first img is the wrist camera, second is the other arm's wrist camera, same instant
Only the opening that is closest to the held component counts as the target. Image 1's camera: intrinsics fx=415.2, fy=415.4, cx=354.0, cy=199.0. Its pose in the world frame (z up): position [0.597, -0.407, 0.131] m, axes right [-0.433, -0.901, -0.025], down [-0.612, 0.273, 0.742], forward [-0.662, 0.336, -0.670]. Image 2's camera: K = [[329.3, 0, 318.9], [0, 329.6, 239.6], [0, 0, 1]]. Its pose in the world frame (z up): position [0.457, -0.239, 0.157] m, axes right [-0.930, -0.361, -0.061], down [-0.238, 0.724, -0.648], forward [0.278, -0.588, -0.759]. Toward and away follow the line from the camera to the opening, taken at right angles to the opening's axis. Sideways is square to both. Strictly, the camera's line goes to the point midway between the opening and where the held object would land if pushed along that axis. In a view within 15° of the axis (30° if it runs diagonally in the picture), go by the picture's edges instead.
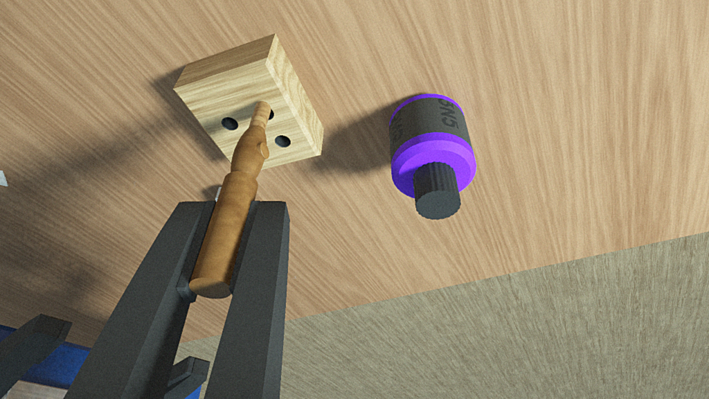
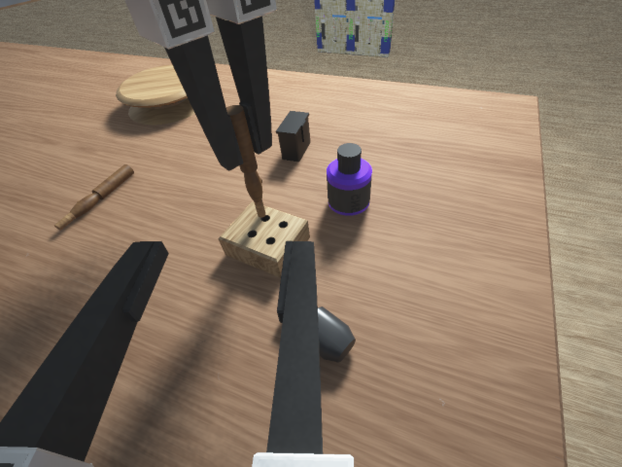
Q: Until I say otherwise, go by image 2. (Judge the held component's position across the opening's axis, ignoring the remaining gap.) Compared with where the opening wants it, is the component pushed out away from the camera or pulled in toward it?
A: Pushed out

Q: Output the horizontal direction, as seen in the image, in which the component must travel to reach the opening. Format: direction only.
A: right

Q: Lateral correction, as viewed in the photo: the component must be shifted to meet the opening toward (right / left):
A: Right

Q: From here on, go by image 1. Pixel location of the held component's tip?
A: [263, 107]

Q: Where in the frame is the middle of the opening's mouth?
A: [265, 113]

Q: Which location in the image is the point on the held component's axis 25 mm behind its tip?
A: [247, 163]

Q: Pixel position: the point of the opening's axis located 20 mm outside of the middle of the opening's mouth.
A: [253, 156]

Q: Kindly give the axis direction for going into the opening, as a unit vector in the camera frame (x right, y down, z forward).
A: [0.03, -0.74, 0.67]

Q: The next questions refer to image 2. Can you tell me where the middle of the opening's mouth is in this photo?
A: [265, 218]

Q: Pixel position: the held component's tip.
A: [261, 214]

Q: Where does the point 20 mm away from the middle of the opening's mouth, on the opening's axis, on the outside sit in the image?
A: [258, 191]

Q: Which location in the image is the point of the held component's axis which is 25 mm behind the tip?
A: [252, 179]

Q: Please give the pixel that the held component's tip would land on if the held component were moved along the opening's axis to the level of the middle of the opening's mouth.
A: [262, 215]

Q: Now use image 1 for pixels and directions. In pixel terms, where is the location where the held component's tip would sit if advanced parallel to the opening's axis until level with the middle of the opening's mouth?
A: [263, 105]

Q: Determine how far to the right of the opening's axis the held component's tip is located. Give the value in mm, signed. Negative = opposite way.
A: -1.1

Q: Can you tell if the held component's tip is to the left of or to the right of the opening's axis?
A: Left
